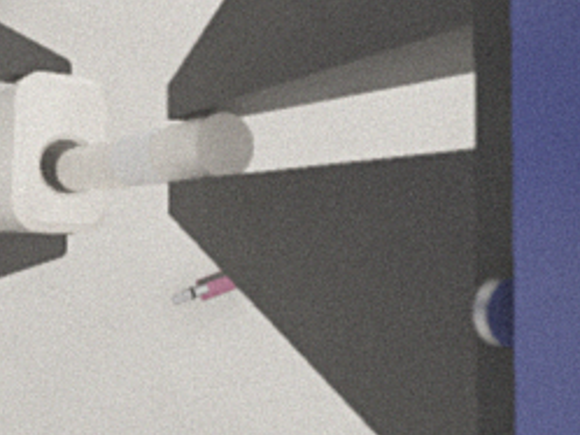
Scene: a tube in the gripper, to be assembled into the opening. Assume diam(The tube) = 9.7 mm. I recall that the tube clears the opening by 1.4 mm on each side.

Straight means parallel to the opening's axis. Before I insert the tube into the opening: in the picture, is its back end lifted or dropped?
Dropped

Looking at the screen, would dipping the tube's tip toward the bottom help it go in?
Yes

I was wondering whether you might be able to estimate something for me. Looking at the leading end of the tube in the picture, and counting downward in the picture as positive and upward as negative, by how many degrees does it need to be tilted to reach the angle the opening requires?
+1.8°

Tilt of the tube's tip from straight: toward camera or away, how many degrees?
Away, 6.0°

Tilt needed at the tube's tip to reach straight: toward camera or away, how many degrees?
Toward, 6.0°

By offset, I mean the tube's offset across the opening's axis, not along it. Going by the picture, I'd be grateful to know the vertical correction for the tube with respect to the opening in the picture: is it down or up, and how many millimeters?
Up, 1 mm

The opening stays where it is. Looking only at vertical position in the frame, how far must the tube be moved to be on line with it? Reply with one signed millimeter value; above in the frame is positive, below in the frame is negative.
+1 mm

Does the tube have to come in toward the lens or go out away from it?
in
